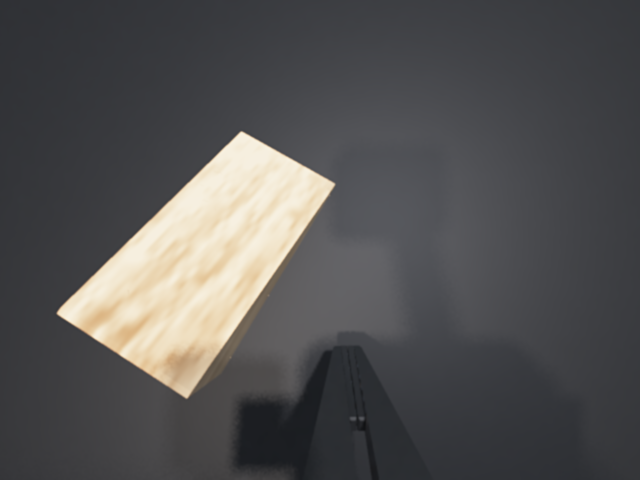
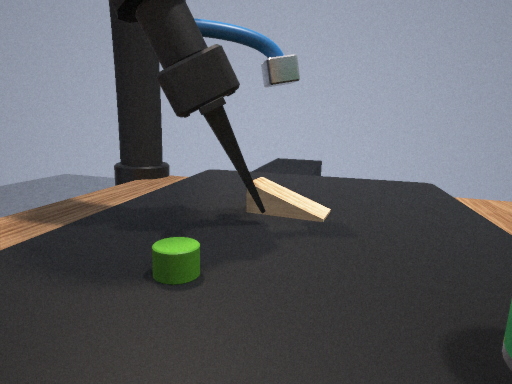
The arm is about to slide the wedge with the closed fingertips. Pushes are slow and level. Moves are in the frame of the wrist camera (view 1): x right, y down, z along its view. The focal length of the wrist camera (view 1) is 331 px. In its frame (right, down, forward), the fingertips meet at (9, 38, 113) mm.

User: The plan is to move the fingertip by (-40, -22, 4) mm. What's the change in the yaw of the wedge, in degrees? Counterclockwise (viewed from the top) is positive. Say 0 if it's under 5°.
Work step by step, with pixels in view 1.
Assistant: The push goes from (346, 350) to (233, 284).
In view 1, it goes mostly left.
The center of mass is at (207, 268).
The push's line passes through the center of mass.
Pushing left, through the center of mass, slides it with almost no turn.
Answer: 0
